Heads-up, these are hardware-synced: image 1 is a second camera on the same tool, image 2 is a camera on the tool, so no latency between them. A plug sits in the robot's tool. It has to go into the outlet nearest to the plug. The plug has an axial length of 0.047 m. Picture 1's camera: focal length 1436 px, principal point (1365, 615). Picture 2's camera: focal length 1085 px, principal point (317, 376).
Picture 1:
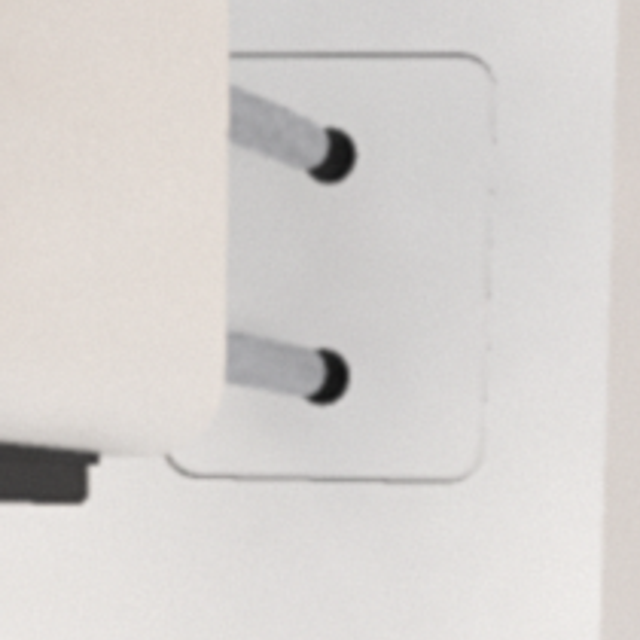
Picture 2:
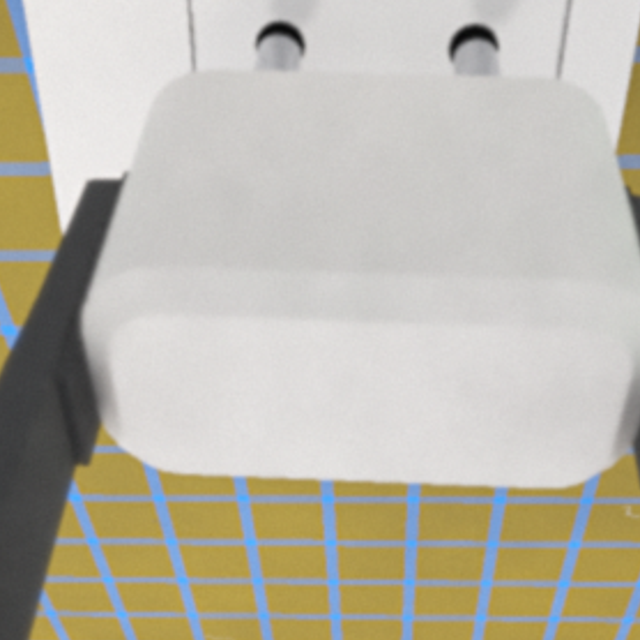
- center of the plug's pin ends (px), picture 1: (304, 258)
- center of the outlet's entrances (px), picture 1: (326, 266)
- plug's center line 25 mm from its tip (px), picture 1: (34, 172)
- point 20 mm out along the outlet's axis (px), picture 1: (105, 196)
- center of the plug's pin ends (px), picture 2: (377, 56)
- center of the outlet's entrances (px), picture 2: (376, 46)
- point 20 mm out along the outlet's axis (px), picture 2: (378, 139)
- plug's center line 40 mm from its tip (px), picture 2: (368, 332)
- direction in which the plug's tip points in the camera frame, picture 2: [0.05, -0.69, 0.72]
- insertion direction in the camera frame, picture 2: [0.03, -0.62, 0.78]
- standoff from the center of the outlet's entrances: 2.4 mm
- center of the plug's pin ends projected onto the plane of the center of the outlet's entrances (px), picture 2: (377, 47)
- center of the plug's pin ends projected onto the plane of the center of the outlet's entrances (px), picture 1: (326, 266)
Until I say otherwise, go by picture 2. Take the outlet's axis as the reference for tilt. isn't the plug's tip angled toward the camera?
yes
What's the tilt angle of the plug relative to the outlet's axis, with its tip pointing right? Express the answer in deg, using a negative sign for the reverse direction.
+1
